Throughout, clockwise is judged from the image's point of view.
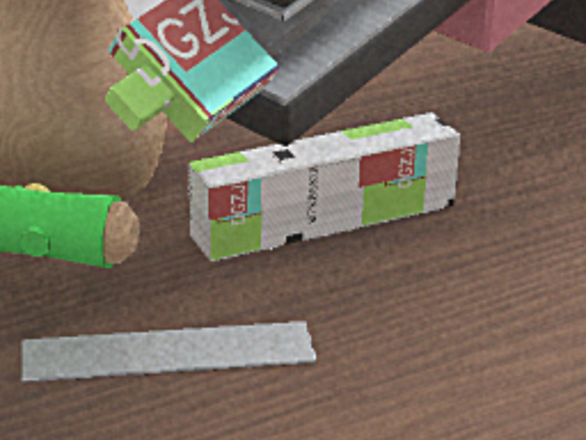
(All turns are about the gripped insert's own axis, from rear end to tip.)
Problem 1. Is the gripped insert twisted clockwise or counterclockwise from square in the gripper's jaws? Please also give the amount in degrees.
clockwise, 32°
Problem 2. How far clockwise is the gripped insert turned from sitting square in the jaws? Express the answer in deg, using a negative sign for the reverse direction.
32
